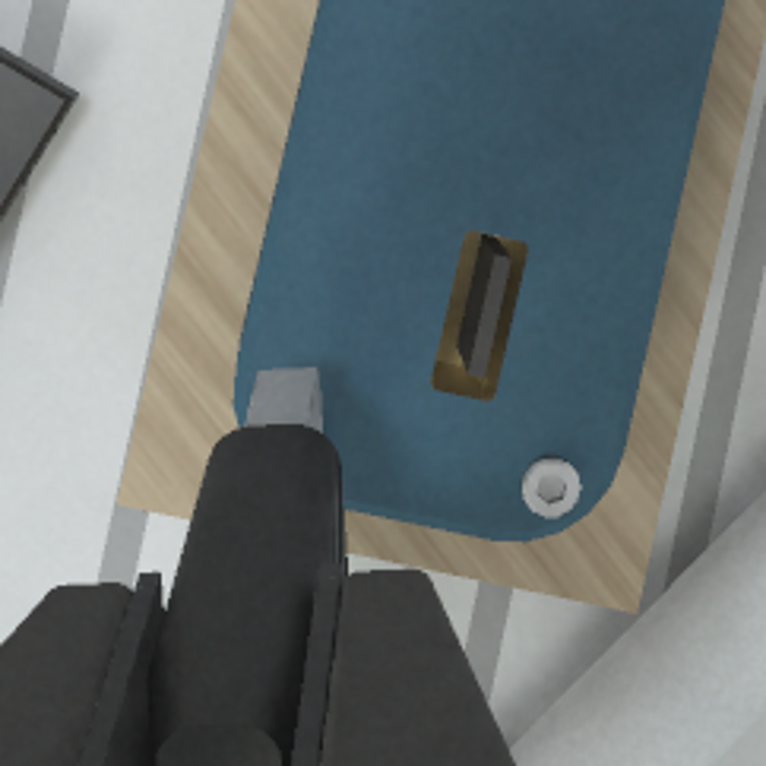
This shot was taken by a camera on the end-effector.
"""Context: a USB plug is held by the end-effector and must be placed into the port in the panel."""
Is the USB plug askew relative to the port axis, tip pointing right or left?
Right
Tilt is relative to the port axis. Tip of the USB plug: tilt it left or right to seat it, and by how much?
Left by 5°
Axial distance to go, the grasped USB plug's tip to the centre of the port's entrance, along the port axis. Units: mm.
Unclear when looking along the axis: roughly 1 to 18 mm. A look from the side would help.
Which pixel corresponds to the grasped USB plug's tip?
(293, 445)
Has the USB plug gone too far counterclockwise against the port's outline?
Yes
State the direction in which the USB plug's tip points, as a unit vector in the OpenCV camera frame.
[0.00, -0.15, 0.99]
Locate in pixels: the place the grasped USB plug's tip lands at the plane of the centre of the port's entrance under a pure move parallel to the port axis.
(293, 417)
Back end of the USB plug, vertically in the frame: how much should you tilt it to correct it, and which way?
10°, up
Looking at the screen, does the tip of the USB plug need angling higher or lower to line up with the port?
Lower
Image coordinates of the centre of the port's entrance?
(479, 315)
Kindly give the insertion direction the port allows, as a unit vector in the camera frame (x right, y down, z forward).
[-0.08, 0.03, 1.00]
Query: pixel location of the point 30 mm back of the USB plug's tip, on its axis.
(251, 667)
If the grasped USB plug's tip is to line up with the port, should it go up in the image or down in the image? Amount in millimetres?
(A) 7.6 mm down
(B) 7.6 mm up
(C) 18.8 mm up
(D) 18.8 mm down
B
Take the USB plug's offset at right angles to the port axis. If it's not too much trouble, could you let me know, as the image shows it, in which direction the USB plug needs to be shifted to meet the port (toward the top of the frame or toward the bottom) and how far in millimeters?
Toward the top of the frame, 7.6 mm
